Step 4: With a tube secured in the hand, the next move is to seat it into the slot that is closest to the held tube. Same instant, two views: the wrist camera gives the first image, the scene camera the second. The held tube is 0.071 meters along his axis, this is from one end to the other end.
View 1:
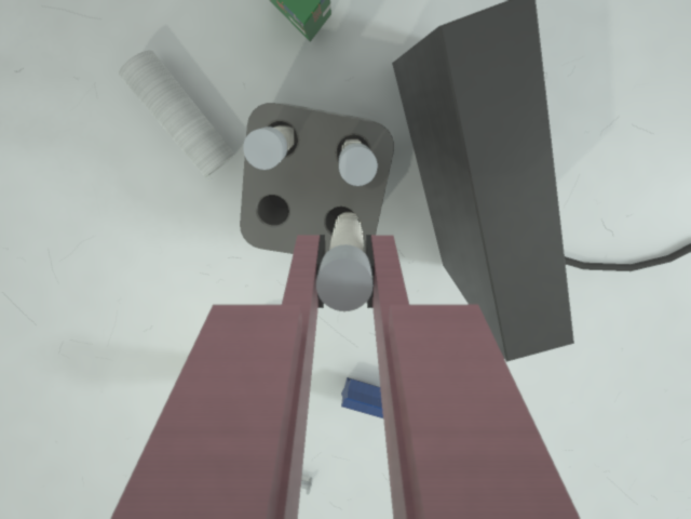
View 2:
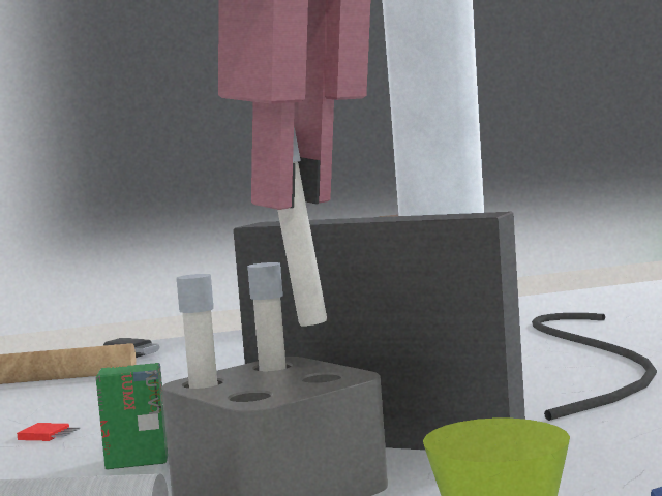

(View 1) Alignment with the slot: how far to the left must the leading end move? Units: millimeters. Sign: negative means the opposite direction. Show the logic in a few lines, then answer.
Leading end at (348, 224), slot at (341, 221)
Gap along the axis ≈ 19.2 mm
Pushed straight in, it lands at (347, 212)
Its miss has a component of 6.8 px to the right
Scale that way ≈ 2.2 px/mm
Offset = 6.8 / 2.2 = 3.1 mm
Answer: 3.1
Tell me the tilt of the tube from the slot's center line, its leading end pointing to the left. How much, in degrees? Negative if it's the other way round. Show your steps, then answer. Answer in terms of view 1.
Leading end at (348, 224)
50 mm back along its center line: (346, 258)
If it were straight, that would be at (353, 277)
The difference has a component of 5.9 px to the left
At about 3.59 px/mm, that's 5.9 / 3.59 = 1.6 mm
Its tail end leans asin(1.6 / 50) = 2° that way, so its leading end points to the right
Answer: -2
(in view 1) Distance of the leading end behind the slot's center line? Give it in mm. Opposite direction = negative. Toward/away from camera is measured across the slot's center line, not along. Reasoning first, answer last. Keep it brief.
View 1: leading end at (348, 224), slot at (341, 221)
View 2: leading end at (313, 323), slot at (321, 377)
Let g be the gap along the axis, d the offset away from view 1's camera, and s the offset to the right in view 1
s ≈ 3.1 mm
In view 1 it looks 1.2 mm out along the axis: 0.29 g + 0.96 d - 0.03 s = 1.2
In view 2 it looks 19.9 mm out along the axis: 0.97 g - 0.15 d + 0.18 s = 19.9
Solving: g = 19.2 mm, d = -4.5 mm
Answer: -4.5
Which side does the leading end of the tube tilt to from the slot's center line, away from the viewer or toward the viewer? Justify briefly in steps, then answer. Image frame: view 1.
If it were straight, the tube would be seen about 17° from end-on
It's seen about 11° from end-on
Its tail end leans 17 - 11 = 6° toward the viewer, so its leading end points away from the viewer
Answer: Away
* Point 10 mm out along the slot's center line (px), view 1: (341, 228)
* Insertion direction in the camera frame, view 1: [-0.02, -0.38, 0.92]
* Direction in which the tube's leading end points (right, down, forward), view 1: [0.02, -0.28, 0.96]
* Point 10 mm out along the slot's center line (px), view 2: (319, 350)
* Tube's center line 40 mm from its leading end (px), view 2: (293, 215)
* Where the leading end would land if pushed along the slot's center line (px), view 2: (317, 374)
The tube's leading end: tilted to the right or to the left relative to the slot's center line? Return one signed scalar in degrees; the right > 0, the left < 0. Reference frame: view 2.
6
